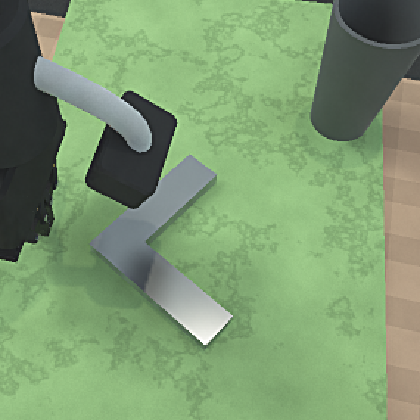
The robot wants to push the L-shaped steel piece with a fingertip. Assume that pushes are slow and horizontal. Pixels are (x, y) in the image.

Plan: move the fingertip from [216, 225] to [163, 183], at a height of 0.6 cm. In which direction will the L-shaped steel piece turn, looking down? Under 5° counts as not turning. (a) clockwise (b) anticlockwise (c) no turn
b
